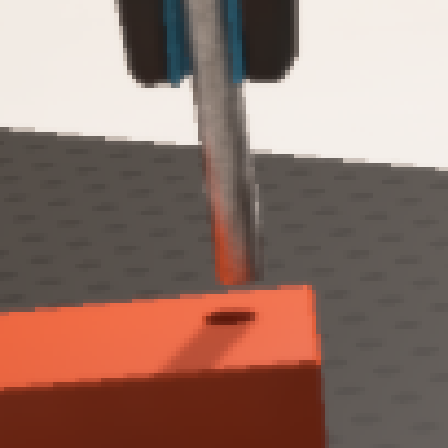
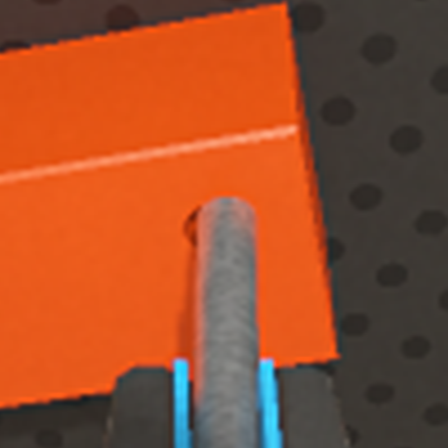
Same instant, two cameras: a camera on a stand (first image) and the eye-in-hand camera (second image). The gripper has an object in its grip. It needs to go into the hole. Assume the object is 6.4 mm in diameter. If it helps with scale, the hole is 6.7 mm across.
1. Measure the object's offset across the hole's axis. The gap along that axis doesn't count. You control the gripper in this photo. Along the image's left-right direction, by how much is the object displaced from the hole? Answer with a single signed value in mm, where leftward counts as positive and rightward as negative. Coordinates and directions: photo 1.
-2.1 mm
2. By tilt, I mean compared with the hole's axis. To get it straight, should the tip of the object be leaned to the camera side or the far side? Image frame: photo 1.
Lean it 2° to the camera side.
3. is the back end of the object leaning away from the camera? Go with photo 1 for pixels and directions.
no
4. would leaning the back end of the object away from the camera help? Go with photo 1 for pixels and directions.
yes
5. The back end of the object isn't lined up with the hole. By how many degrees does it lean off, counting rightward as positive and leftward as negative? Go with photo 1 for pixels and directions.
-2°
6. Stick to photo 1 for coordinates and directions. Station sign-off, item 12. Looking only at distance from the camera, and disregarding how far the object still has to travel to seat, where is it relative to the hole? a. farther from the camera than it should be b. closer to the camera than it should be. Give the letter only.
a
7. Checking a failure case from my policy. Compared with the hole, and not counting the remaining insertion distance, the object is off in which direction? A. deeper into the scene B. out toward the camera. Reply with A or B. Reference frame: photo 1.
A
